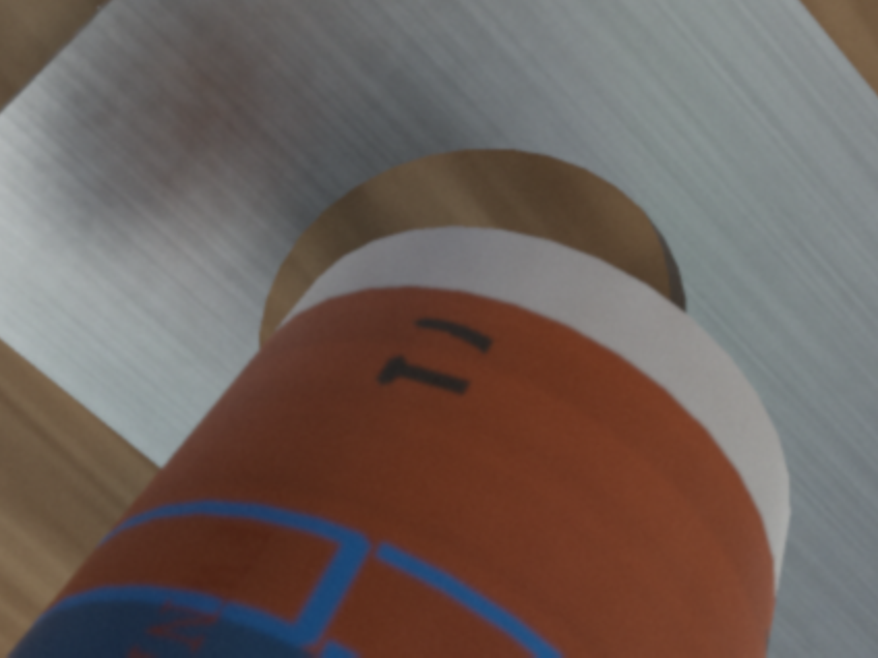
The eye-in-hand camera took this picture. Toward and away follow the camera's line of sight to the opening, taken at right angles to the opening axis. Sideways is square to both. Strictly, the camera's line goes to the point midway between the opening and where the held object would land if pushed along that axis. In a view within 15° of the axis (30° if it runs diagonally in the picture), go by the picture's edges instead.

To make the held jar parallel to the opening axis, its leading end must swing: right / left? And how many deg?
Left, 30.6 deg
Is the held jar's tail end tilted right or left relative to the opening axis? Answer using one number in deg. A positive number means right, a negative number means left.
-30.6
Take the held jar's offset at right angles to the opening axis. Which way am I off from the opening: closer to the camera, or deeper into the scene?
Closer to the camera.
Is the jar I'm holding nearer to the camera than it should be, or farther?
It's nearer than it should be.
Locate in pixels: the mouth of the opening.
(472, 347)
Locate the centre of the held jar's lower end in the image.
(516, 433)
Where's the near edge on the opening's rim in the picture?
(402, 164)
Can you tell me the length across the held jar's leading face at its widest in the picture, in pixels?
485 px
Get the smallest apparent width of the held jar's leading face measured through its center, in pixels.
332 px
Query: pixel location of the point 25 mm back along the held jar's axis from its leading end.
(418, 639)
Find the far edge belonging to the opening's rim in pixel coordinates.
(533, 509)
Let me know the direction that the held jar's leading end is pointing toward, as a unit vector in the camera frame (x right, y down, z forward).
[0.48, -0.45, 0.75]
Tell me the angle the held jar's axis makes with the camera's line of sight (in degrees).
44.5 deg
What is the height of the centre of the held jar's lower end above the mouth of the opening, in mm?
22.6 mm
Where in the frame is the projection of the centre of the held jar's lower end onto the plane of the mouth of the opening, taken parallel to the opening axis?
(470, 315)
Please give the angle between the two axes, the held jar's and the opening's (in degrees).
30.7 deg
